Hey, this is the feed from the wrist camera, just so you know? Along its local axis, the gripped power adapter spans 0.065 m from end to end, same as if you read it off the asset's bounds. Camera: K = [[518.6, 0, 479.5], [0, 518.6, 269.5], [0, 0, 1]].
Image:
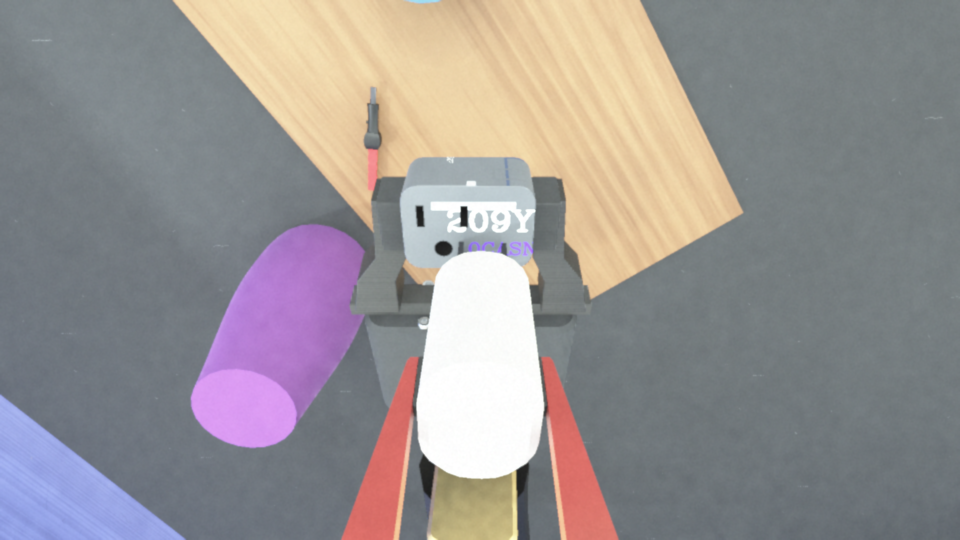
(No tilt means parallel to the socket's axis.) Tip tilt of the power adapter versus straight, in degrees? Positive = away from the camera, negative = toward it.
+3°
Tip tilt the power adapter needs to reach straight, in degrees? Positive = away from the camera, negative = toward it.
-3°
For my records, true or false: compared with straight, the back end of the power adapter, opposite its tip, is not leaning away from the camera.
True
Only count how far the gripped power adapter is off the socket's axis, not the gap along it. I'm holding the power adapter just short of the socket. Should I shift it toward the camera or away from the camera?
I should shift it toward the camera.
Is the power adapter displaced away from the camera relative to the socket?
Yes
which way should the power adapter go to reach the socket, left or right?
left
